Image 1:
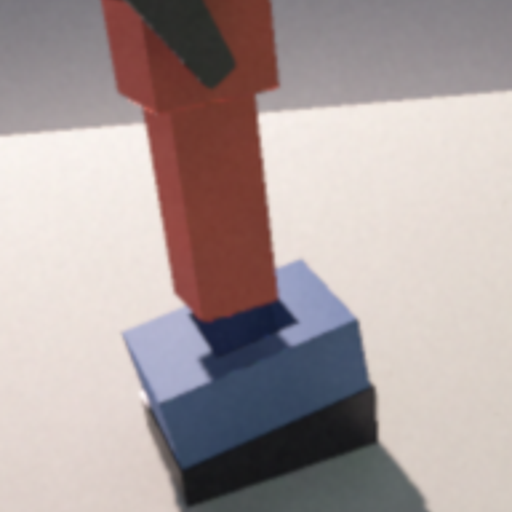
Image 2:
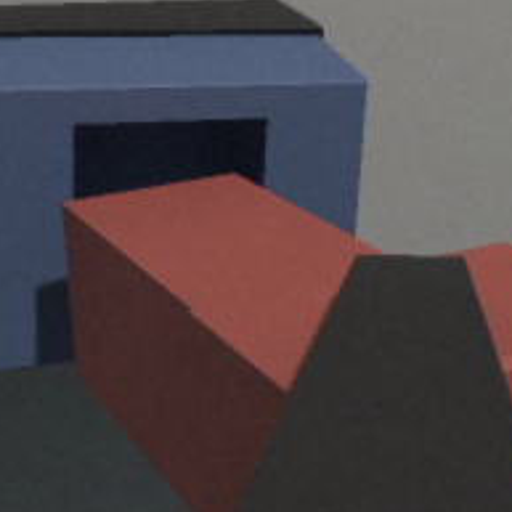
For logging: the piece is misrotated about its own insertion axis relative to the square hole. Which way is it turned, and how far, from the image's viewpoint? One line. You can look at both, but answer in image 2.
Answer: counterclockwise 4.0 degrees

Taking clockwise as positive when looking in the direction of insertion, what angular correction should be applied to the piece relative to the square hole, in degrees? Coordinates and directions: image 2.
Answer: 4.0°

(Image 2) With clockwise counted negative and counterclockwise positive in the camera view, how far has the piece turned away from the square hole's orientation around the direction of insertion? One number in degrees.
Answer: +4.0°

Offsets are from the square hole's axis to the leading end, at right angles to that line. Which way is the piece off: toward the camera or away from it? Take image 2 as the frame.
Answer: Away from the camera, 2.3 mm.

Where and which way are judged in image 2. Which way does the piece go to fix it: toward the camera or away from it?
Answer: Toward the camera, 2.3 mm.

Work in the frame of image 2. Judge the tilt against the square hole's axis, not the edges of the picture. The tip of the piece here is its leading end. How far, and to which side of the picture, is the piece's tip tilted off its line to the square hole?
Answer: 11.3° to the left

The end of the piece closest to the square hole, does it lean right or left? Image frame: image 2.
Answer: It leans left.

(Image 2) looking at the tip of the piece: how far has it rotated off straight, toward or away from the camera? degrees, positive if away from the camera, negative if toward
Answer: +3.4°

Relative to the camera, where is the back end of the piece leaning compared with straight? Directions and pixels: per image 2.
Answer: Toward the camera

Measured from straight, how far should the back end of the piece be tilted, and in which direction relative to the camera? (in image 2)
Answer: 3.4°, away from the camera

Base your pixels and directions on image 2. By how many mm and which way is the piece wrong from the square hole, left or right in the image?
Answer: 6.2 mm left

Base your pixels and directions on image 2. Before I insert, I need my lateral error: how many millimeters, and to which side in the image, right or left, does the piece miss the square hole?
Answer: 6.2 mm, left
